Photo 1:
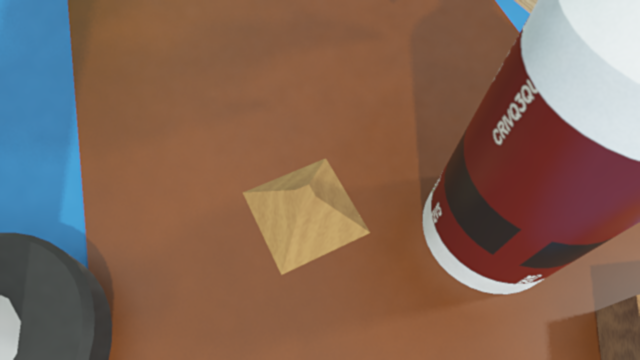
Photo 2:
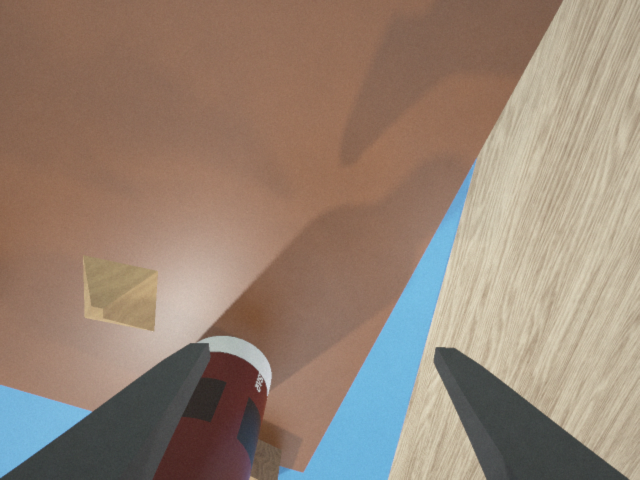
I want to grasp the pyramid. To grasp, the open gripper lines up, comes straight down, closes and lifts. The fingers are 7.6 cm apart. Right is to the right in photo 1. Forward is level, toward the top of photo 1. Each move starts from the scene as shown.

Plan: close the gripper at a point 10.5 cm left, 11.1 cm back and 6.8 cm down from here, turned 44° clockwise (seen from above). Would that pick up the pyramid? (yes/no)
no

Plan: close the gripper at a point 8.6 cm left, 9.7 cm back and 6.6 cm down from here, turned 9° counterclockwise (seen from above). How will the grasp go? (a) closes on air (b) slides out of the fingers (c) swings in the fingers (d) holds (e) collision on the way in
b
